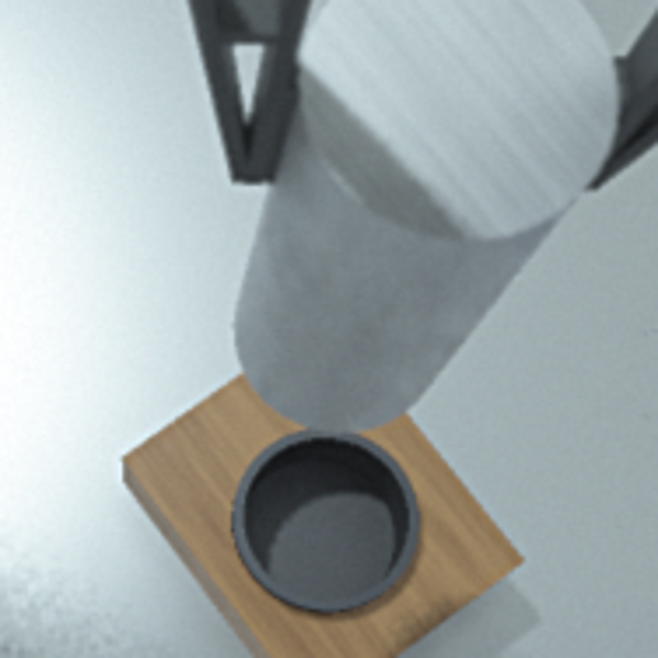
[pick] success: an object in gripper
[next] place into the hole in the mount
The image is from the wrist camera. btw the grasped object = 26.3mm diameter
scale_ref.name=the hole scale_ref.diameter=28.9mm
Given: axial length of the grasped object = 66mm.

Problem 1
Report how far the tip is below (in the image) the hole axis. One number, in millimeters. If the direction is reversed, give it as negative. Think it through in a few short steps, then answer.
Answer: Tip at (338,330), hole at (326,517)
Gap along the axis ≈ 79.0 mm
Pushed straight in, it lands at (281,480)
Its miss has a component of 37.7 px up in the image
Scale that way ≈ 5.61 px/mm
Offset = 37.7 / 5.61 = 6.7 mm
Final answer: -6.7
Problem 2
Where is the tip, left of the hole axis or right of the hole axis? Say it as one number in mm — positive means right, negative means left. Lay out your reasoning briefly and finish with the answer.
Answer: Tip at (338,330), hole at (326,517)
Gap along the axis ≈ 79.0 mm
Pushed straight in, it lands at (281,480)
Its miss has a component of 43.9 px left
Scale that way ≈ 5.76 px/mm
Offset = 43.9 / 5.76 = 7.6 mm
Final answer: -7.6
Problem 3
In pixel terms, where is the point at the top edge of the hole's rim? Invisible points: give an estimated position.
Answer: (323,437)
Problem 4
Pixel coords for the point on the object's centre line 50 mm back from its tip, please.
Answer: (419,169)
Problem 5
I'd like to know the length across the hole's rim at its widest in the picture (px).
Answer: 167 px
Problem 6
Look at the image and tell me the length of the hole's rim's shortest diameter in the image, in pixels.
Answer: 160 px
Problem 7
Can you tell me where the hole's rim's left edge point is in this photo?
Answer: (243,517)
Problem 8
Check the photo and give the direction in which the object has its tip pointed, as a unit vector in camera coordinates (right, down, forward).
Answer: [-0.01, 0.21, 0.98]
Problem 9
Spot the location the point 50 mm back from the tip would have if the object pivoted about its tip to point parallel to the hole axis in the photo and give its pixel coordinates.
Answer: (407,153)
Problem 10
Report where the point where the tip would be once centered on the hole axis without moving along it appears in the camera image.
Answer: (402,382)
